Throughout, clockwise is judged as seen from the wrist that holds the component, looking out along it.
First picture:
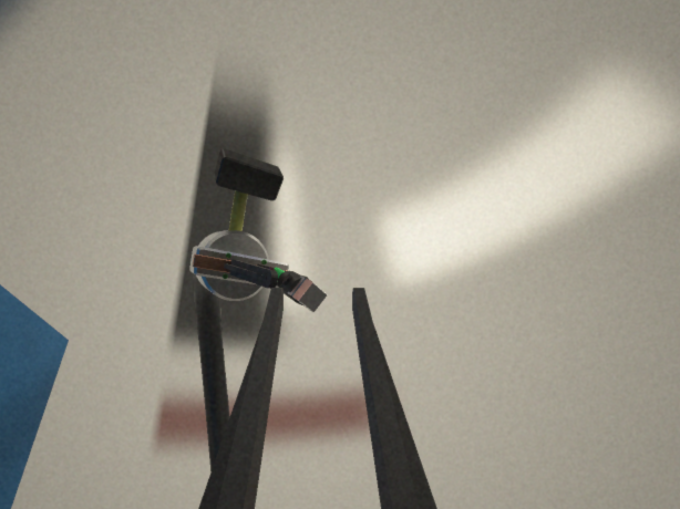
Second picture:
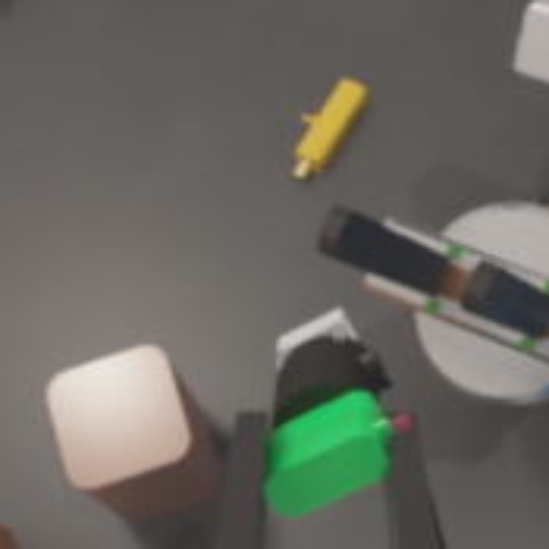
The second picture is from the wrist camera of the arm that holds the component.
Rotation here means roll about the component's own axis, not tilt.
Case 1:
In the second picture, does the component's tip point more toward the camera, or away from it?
away
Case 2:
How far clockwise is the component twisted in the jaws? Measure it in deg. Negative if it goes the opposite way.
-28
